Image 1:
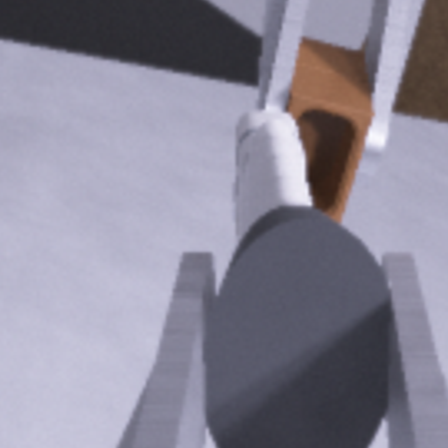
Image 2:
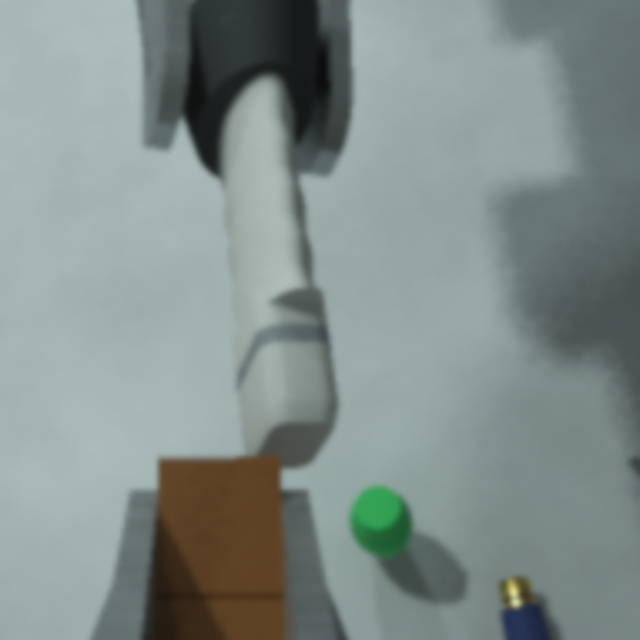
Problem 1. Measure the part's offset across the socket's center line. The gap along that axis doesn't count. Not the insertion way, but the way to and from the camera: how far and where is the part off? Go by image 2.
1.3 mm too close to the camera

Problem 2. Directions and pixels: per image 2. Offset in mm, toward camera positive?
1.3 mm

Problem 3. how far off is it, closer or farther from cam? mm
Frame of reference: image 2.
closer, 1.3 mm

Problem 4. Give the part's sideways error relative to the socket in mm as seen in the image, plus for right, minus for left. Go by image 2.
+11.2 mm

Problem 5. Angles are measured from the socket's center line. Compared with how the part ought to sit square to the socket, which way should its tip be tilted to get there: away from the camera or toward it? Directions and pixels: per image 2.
Toward it

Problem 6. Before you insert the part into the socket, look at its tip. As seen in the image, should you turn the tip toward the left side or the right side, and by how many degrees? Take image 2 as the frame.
The left side, 4.9 degrees
